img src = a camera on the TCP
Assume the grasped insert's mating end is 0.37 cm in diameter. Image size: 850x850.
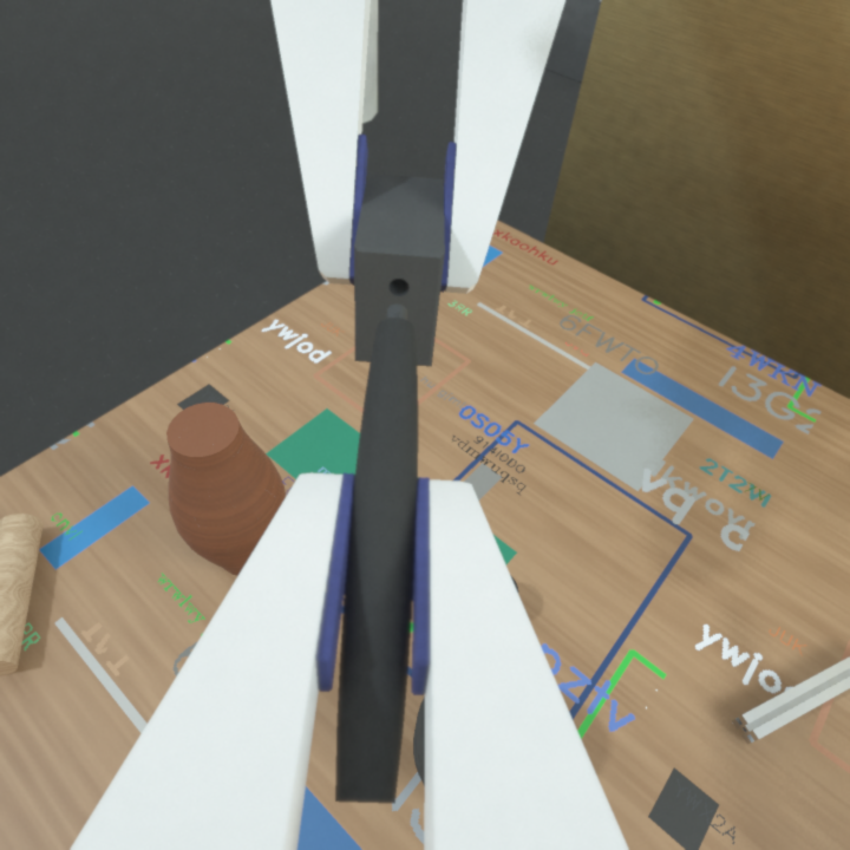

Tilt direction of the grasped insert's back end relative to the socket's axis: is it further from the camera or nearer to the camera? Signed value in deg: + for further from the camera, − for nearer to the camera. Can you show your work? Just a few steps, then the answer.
If it were straight, the grasped insert would be seen about 35° from end-on
It's seen about 47° from end-on
Its back end leans 47 - 35 = 12° further from the camera, so its leading end points nearer to the camera
So: 12
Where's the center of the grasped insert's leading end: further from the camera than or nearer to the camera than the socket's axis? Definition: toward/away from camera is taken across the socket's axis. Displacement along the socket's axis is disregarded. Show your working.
Leading end at (397, 310), socket at (399, 287)
Gap along the axis ≈ 11.8 mm
Pushed straight in, it lands at (399, 275)
Its miss has a component of 11.6 px nearer to the camera
Scale that way ≈ 4.38 px/mm
Offset = 11.6 / 4.38 = 2.6 mm
So: Nearer
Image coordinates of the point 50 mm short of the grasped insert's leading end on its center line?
(379, 579)
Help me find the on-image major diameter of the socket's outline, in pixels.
21 px
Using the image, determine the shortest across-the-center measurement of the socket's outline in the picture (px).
18 px
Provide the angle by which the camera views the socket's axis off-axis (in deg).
33 degrees
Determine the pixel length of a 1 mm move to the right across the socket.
5.0
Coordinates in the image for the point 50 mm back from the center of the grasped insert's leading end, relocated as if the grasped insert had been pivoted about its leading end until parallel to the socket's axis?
(379, 544)
